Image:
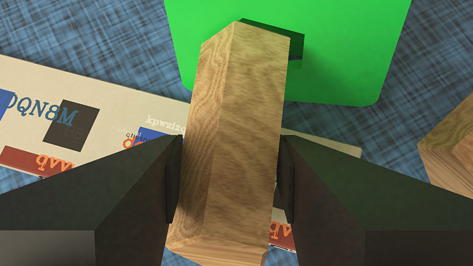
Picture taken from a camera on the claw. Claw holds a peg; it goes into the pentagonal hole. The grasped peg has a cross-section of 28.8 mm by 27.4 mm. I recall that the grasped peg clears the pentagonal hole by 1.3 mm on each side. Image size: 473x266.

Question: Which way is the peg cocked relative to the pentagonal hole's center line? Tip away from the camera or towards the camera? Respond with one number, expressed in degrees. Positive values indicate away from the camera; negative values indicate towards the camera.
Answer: 1
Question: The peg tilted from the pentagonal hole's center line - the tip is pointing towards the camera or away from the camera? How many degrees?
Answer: 1 degree away
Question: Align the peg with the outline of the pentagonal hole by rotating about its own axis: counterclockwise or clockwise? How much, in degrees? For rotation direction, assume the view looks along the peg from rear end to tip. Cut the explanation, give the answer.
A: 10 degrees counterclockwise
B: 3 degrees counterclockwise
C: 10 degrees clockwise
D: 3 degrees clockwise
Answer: B
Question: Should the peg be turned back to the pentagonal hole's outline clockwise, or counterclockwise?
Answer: counterclockwise
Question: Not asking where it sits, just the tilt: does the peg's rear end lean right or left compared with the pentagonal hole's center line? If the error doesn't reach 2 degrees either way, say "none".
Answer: none
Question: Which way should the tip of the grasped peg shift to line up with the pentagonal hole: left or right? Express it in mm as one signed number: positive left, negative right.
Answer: -3.5
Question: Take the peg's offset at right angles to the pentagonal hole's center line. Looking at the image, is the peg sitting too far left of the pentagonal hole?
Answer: Yes
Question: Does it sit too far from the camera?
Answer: No.
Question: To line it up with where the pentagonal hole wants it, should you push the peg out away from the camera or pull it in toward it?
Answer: Push out
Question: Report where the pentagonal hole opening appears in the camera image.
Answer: [260, 49]
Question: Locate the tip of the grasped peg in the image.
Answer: [249, 46]
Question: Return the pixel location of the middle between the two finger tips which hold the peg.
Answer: [229, 158]
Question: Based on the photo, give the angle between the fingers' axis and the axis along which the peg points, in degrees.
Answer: 53
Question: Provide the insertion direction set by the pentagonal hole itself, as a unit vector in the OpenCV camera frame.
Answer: [0.12, -0.88, 0.45]
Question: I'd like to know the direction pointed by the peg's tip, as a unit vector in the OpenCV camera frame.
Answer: [0.13, -0.88, 0.46]
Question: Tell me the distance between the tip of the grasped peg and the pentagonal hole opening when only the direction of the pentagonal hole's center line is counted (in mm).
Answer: 0.4
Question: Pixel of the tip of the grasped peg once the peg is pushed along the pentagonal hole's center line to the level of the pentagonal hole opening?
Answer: [249, 45]
